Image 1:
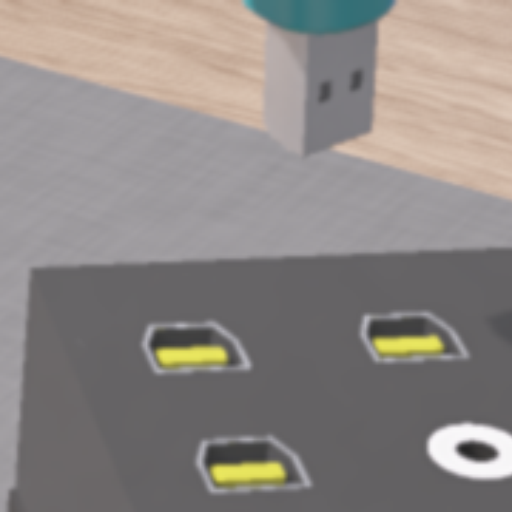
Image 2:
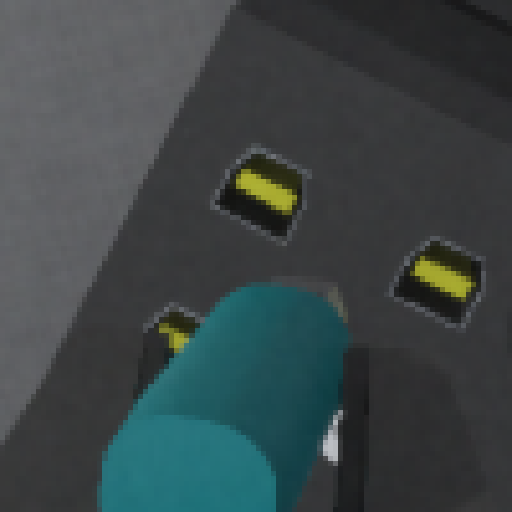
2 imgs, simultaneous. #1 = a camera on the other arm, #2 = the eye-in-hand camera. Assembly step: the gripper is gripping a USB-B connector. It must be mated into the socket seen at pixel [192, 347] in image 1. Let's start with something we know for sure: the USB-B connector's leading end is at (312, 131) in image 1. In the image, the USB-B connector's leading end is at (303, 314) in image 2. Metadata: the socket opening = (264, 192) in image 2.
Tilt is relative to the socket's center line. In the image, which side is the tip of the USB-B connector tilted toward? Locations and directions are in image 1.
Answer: Right

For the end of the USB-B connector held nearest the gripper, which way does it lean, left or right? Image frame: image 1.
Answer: left

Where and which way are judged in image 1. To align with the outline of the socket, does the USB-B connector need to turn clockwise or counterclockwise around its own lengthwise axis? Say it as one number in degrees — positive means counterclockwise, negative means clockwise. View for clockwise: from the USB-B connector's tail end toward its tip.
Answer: -23

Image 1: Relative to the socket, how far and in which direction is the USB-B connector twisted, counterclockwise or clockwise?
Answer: It's twisted 23° counterclockwise.

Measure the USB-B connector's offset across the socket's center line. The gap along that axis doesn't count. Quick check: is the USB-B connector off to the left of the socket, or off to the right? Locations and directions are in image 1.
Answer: It's off to the right.
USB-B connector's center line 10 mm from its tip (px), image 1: (316, 24)
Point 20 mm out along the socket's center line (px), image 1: (214, 149)
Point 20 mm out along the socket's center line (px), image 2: (239, 247)
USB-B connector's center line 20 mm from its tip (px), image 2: (259, 386)
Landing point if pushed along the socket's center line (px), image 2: (323, 243)
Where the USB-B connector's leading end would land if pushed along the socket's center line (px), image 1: (281, 355)

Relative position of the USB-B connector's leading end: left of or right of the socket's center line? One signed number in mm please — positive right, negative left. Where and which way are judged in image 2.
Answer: 7.9
